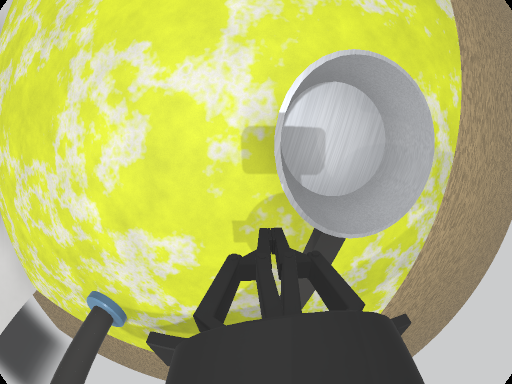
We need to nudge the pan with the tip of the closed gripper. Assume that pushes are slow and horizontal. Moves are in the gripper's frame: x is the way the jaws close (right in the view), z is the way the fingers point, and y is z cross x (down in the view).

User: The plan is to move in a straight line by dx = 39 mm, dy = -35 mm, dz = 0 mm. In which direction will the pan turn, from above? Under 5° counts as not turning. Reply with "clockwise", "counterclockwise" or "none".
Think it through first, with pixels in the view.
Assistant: The push goes from (270, 235) to (328, 187).
In the view, it goes mostly right.
The center of mass is at (346, 150). Projected to the push's height, it's at (364, 157).
The push's line passes through the center of mass.
Pushing right, through the center of mass, slides it with almost no turn.
Answer: none

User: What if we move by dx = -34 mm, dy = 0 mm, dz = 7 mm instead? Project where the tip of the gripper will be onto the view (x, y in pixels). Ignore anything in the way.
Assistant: (223, 231)

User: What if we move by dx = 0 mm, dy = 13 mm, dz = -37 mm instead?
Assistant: (274, 286)

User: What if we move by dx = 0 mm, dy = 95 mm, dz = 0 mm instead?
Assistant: (267, 313)
